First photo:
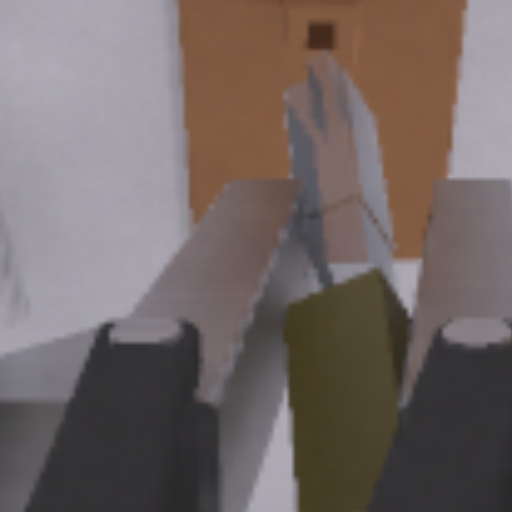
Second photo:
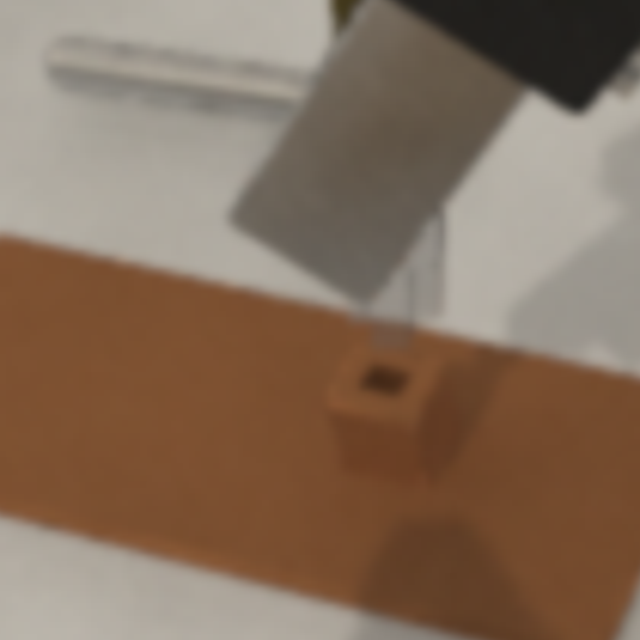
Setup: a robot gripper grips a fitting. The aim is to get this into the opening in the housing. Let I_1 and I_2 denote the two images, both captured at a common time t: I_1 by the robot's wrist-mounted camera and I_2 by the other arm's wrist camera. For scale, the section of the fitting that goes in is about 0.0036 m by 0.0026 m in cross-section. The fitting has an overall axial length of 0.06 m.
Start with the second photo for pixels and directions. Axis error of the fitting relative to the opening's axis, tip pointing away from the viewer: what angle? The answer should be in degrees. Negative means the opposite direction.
6
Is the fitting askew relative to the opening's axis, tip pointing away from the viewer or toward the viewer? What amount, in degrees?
6 degrees away
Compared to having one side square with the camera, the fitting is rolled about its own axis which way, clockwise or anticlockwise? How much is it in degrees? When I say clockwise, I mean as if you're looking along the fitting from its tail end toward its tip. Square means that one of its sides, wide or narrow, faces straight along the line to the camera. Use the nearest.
Can't tell exactly from this view: somewhere between 22 degrees clockwise and 26 degrees anticlockwise. A closer look or another angle would help.
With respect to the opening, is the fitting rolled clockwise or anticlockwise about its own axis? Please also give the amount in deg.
Unclear from this view: probably between 1 degree clockwise and 35 degrees anticlockwise. I'd look again from closer, or from another side.
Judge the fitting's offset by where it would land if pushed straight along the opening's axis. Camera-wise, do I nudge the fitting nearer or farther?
farther
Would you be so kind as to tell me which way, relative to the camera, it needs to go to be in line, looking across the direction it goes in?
Away from the camera
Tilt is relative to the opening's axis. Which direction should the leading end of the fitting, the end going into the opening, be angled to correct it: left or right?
right
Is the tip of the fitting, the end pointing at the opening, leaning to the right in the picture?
No
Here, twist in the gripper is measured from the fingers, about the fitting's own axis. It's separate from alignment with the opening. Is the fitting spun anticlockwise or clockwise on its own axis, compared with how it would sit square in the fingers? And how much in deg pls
Hard to tell from this view: probably between 15 degrees anticlockwise and 51 degrees anticlockwise. A closer look or another angle would help.
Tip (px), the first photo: (325, 66)
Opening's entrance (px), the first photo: (321, 36)
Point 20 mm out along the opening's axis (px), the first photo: (334, 184)
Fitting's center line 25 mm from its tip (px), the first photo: (344, 231)
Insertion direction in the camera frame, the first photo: [-0.13, -0.71, 0.69]
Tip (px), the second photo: (391, 339)
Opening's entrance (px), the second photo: (385, 380)
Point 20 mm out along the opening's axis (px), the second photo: (348, 225)
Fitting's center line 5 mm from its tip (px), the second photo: (392, 304)
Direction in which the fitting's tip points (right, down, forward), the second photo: [-0.06, 0.63, 0.77]
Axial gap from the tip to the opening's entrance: 5.9 mm
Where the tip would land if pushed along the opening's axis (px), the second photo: (401, 383)
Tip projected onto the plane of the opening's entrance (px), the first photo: (321, 25)
